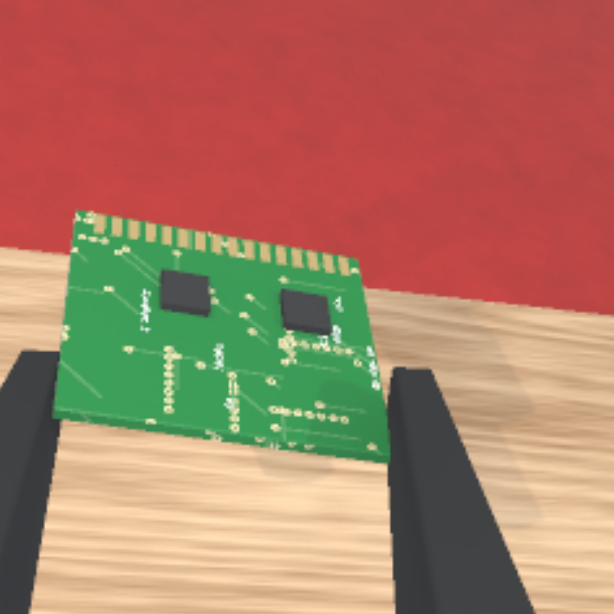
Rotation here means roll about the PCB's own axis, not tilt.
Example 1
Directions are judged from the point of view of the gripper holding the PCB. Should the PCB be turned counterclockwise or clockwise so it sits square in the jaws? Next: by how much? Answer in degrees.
counterclockwise, 11 degrees
